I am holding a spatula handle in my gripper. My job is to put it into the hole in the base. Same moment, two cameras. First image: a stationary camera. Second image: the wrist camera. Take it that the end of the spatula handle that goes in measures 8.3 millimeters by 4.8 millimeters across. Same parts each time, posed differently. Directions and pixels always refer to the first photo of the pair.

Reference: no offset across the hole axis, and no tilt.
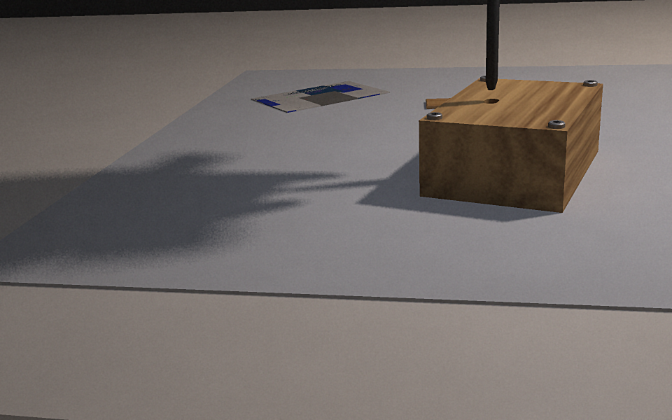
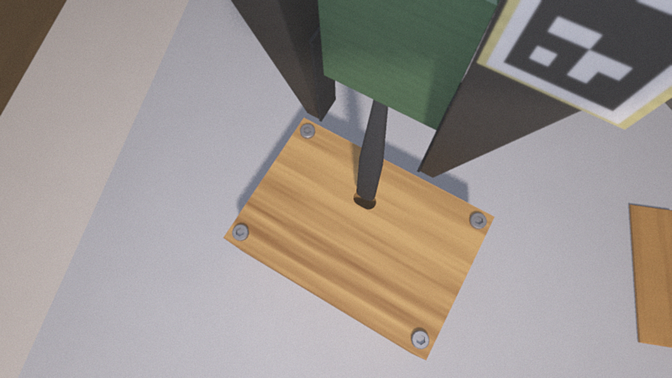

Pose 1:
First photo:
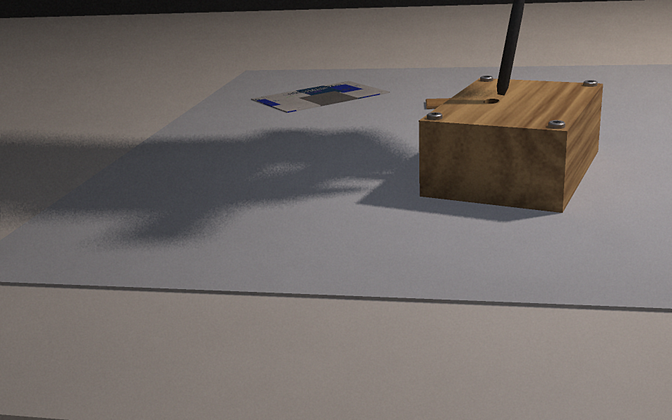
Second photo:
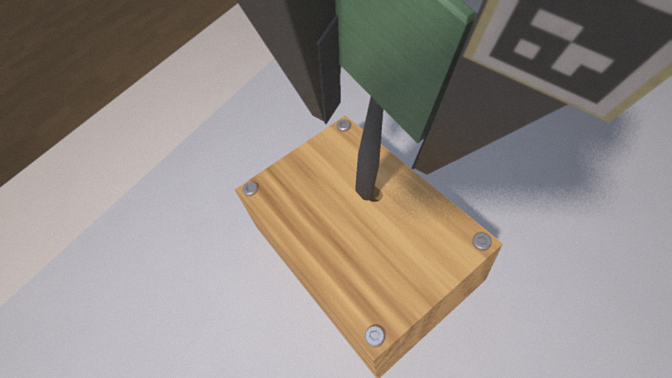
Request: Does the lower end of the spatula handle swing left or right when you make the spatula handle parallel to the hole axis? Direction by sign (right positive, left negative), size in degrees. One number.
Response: 10

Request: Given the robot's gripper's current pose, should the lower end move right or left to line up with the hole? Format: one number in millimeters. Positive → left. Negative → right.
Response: 4.5

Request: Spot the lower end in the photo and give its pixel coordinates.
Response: (500,94)

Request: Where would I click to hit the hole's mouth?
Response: (491,101)

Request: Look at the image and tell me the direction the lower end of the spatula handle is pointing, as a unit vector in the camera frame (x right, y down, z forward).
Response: [-0.16, 0.98, 0.15]

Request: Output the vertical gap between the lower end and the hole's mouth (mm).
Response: 3.3
